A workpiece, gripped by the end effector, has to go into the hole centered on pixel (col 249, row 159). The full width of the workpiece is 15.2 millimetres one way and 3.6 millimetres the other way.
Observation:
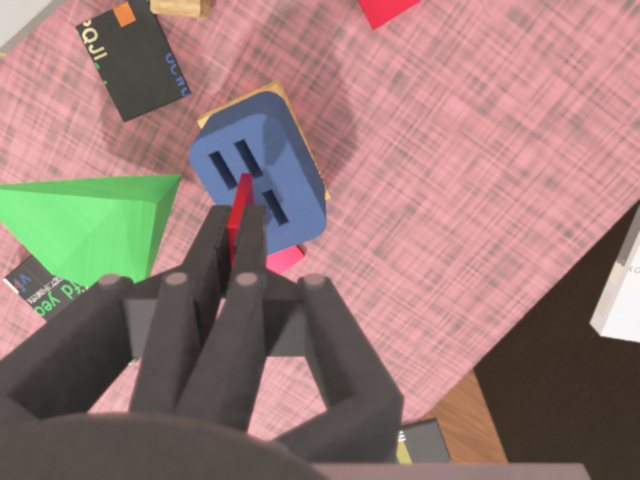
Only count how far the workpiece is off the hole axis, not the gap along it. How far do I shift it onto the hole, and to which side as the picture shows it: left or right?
3 mm to the left
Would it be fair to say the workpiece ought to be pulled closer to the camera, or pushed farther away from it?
pulled
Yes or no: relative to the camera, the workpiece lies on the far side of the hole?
Yes
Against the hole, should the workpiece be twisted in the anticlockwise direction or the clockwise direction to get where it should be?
anticlockwise
